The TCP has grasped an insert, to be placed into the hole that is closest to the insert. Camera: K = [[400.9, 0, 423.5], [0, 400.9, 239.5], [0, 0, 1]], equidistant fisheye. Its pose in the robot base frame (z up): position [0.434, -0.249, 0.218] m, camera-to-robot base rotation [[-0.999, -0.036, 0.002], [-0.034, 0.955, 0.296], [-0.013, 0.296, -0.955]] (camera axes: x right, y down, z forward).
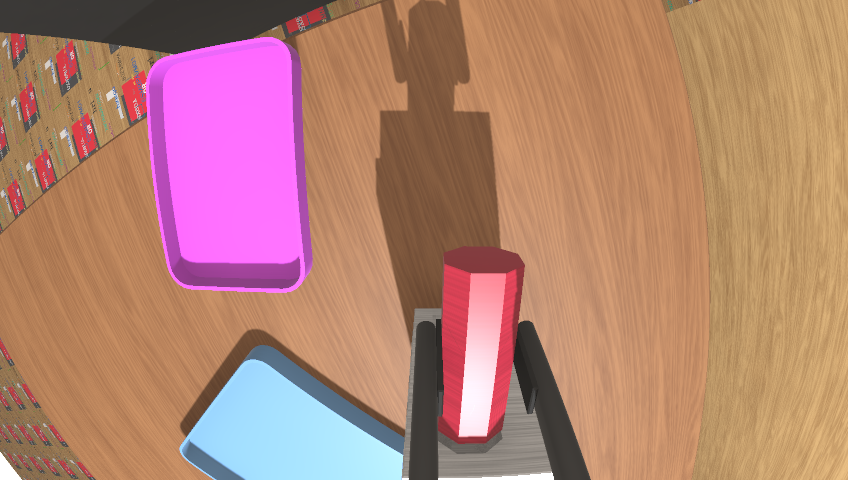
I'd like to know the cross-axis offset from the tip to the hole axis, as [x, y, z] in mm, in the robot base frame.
[-0.2, 0.0, -0.1]

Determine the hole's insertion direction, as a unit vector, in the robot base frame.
[-0.03, 1.00, 0.00]

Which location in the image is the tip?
[469, 421]

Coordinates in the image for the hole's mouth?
[468, 430]

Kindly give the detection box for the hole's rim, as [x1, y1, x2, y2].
[436, 409, 501, 453]

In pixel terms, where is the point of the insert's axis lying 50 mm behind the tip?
[480, 291]

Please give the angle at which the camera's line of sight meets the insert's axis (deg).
47°

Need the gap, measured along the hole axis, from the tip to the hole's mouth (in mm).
5 mm

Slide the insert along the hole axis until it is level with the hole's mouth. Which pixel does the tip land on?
[468, 430]

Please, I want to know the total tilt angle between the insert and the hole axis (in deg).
0°
